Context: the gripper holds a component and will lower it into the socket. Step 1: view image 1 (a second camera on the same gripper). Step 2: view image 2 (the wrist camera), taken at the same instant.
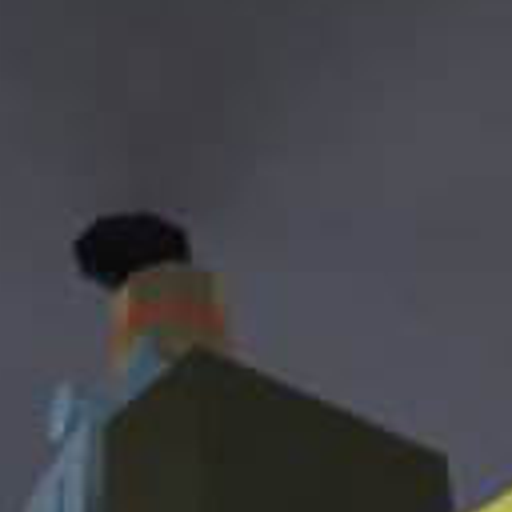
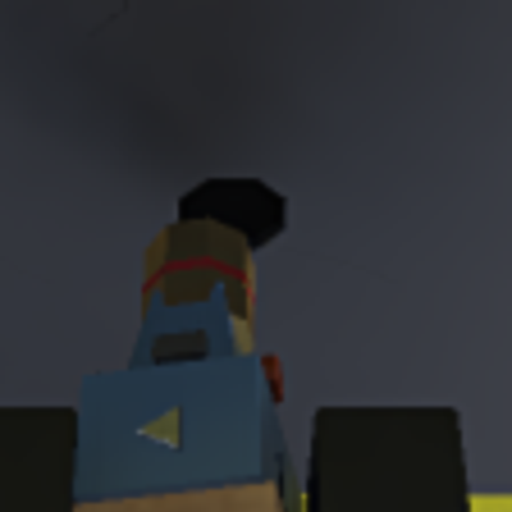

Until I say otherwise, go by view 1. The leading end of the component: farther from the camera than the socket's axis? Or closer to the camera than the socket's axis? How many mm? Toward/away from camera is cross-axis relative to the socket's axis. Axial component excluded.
1.5 mm closer
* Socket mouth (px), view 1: [133, 254]
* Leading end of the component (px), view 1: [171, 297]
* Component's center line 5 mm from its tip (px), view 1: [172, 340]
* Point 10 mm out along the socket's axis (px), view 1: [132, 338]
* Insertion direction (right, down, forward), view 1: [0.00, -0.80, 0.60]
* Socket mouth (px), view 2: [231, 216]
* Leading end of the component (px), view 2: [198, 252]
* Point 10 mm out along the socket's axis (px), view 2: [233, 295]
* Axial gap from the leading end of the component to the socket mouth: 6.5 mm
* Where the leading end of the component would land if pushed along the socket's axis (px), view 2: [199, 202]
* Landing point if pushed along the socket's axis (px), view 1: [171, 244]
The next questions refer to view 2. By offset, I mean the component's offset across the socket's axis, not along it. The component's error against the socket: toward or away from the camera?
Toward
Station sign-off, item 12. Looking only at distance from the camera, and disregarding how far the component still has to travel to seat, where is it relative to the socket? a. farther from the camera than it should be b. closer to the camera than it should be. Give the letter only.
b
